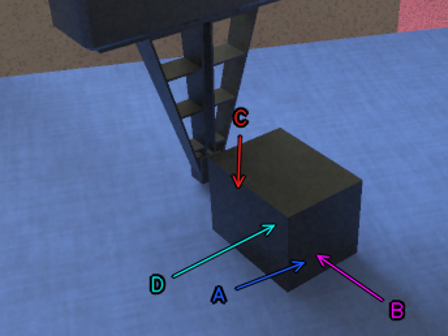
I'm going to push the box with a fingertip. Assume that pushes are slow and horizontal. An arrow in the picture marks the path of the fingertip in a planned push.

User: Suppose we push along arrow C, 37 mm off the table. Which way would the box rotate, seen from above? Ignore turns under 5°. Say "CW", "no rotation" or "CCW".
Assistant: CCW
